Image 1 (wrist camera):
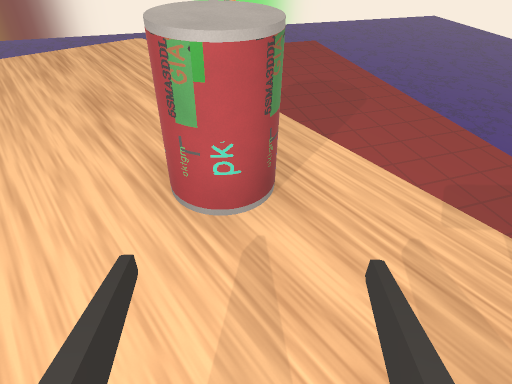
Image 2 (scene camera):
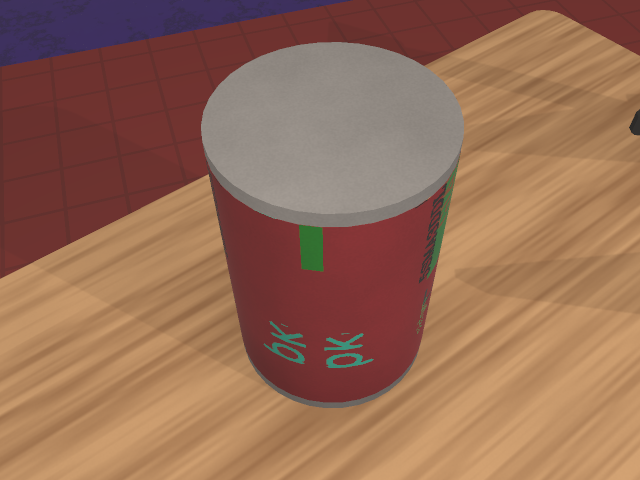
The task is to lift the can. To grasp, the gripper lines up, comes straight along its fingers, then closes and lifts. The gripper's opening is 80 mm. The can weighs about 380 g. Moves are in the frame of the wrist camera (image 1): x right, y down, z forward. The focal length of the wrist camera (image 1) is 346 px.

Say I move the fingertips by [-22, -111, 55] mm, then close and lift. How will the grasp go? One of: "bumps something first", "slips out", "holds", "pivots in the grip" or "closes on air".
holds

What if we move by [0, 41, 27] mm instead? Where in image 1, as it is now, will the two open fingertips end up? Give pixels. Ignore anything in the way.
[157, 346] and [347, 349]

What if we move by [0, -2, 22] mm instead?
[154, 246] and [350, 249]
